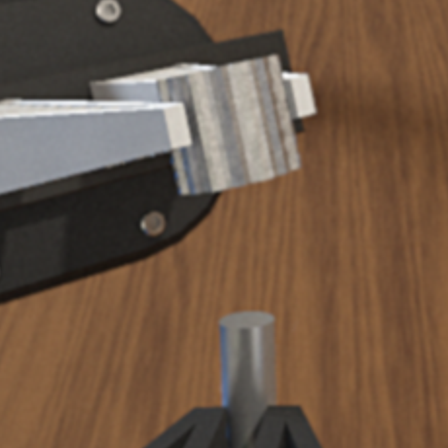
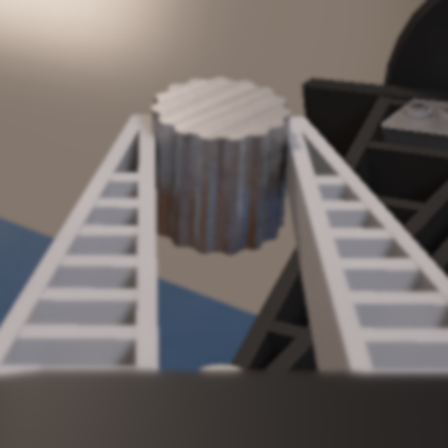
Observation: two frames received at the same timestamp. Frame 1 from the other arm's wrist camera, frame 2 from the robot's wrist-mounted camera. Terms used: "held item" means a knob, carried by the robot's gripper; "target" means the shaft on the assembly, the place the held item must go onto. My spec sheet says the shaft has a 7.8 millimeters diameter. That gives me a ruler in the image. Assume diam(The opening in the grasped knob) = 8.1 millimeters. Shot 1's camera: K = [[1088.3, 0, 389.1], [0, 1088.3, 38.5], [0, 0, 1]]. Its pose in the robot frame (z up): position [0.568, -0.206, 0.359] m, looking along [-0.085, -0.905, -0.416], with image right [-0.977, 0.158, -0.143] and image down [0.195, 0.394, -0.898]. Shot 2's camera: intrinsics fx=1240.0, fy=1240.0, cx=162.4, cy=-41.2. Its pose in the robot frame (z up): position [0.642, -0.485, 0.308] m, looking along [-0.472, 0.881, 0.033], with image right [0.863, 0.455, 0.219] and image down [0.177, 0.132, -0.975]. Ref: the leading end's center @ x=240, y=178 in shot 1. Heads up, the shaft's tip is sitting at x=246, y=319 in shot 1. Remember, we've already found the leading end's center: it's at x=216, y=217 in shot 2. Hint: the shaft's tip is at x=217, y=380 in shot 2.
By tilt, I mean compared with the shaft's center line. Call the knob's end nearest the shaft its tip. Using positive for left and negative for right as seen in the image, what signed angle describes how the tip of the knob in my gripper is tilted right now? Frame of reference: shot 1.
-10°
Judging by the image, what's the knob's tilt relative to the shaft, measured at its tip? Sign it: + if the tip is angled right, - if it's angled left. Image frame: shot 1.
10°
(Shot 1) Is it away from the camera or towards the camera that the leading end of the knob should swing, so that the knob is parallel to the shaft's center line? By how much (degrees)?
4 deg away
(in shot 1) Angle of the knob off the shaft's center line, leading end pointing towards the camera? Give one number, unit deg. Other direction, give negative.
4
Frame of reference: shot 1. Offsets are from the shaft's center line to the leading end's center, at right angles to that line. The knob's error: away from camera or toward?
Toward the camera.
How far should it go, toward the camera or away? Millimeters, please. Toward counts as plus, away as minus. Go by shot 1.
-3.8 mm
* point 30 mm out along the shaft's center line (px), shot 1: x=240, y=109
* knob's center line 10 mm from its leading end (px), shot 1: x=225, y=107
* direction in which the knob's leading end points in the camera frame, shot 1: [0.20, 0.98, 0.01]
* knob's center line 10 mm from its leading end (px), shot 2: x=219, y=148
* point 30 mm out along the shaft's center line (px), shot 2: x=195, y=161
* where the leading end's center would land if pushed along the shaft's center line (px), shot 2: x=231, y=366
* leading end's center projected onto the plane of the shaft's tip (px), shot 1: x=245, y=328
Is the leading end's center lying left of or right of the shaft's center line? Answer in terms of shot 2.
right
